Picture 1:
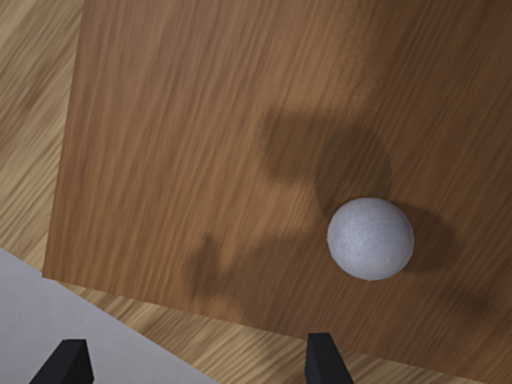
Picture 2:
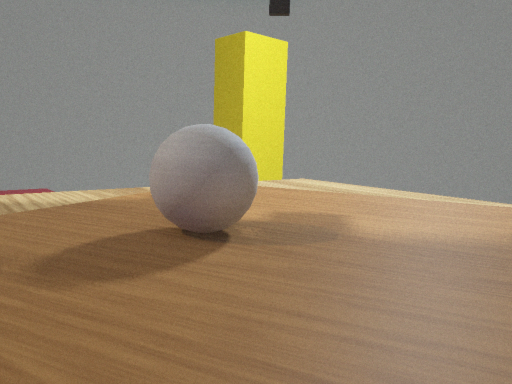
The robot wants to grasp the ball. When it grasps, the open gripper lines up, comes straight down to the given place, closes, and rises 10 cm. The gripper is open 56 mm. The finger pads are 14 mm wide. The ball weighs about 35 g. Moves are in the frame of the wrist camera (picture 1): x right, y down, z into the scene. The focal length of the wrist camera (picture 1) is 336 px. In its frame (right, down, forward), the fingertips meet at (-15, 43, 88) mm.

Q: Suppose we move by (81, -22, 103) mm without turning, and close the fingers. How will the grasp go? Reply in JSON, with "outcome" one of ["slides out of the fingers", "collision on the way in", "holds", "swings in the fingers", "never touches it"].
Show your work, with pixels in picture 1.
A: Open fingertips: (324, 229) and (421, 228)
Their height above the table: 29 mm
Way in: clear.
The fingers overlap it by 19 mm from their tips.
Width at the pads: 45 mm
Once gripped, the pads press on it about 10° from head-on.
Weight: about 35 g
Center of mass: (369, 238), 9 mm horizontally from the middle of where it's gripped
The pads can hold that.
Answer: {"outcome": "holds"}
